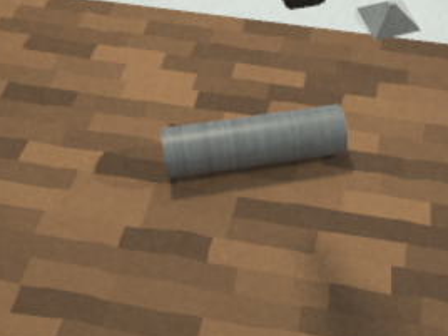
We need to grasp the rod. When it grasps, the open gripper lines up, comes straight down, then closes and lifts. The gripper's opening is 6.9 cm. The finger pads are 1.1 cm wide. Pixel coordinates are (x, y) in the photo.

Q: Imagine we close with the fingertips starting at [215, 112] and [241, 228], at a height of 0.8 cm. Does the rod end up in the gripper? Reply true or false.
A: true
